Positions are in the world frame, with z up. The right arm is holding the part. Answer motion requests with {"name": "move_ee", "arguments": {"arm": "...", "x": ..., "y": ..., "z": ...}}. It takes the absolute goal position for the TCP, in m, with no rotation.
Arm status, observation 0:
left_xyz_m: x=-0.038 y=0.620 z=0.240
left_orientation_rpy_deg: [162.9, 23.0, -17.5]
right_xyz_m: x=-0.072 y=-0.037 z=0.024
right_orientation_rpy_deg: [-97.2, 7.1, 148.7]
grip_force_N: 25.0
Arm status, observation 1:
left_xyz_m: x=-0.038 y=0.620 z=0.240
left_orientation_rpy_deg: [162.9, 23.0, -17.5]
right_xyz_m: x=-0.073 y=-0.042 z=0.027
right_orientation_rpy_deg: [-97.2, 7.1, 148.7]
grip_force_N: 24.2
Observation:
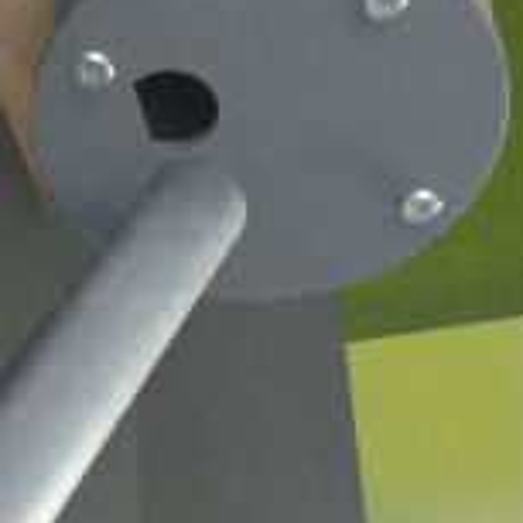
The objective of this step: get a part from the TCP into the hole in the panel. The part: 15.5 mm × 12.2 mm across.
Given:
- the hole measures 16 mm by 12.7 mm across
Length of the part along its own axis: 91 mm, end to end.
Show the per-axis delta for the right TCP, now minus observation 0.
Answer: x=-0.001 y=-0.005 z=0.003
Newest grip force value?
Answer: 24.2 N
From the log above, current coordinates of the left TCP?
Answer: x=-0.038 y=0.620 z=0.240
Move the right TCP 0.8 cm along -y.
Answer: {"name": "move_ee", "arguments": {"arm": "right", "x": -0.073, "y": -0.050, "z": 0.027}}
